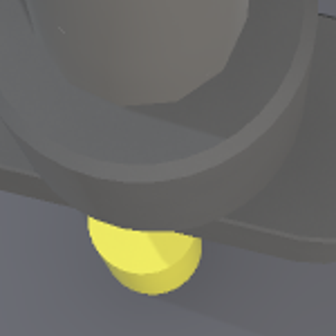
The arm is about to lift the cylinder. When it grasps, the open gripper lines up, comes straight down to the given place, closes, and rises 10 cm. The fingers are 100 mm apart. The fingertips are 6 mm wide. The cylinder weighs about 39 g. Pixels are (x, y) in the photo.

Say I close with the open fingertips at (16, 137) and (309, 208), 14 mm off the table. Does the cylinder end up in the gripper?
No
